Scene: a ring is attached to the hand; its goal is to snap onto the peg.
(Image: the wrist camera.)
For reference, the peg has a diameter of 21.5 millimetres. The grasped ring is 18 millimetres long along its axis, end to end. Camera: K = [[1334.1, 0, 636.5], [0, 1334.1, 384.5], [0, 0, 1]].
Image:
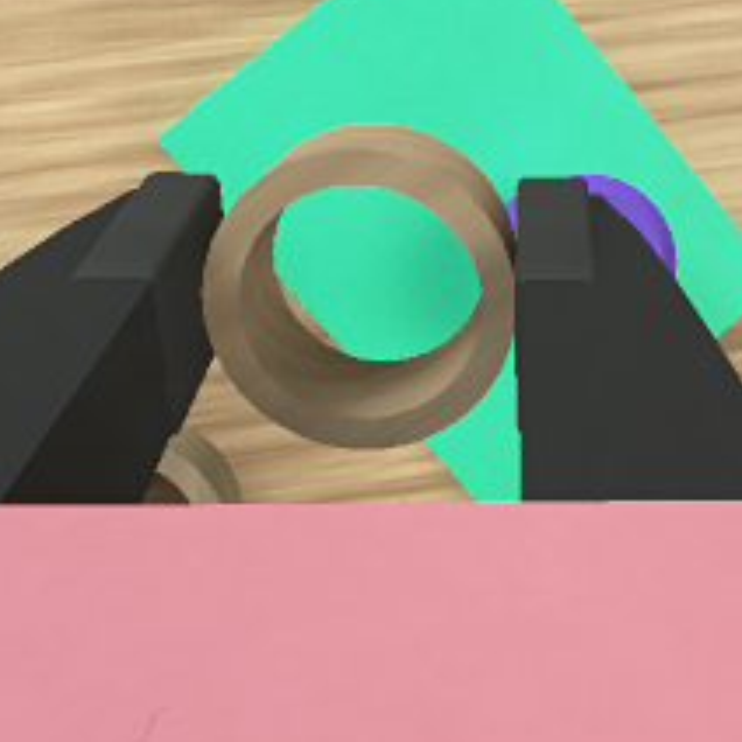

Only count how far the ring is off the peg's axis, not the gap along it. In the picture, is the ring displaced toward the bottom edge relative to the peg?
No

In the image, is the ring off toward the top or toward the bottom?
Top

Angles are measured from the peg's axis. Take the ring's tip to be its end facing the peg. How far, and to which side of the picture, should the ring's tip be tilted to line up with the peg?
5° to the left

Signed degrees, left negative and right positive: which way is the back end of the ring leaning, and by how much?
-5°

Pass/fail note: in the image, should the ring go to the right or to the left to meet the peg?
To the right

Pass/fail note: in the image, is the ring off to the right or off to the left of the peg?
Off to the left

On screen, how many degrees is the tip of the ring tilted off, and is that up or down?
11°, up

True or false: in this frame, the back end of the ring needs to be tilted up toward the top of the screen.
True
